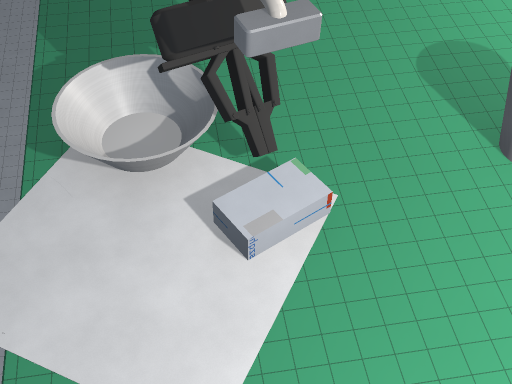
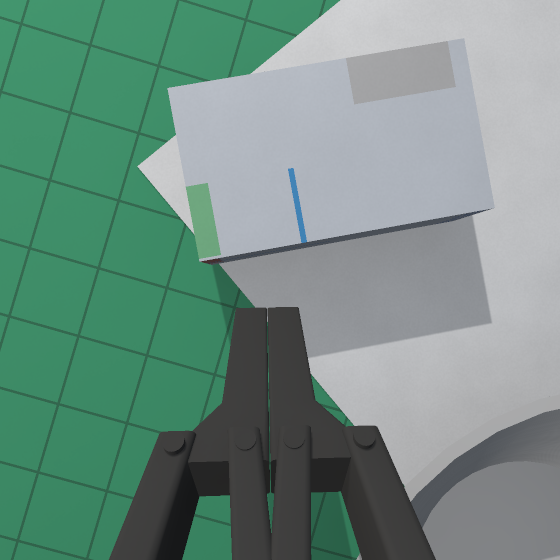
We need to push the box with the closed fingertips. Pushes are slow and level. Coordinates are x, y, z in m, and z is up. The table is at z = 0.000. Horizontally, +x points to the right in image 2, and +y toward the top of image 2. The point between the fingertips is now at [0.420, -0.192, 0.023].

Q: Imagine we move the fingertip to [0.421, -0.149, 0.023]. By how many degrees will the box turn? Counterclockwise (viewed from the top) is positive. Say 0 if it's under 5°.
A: -19

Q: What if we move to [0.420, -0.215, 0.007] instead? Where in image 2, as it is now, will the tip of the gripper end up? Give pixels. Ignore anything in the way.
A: [267, 391]
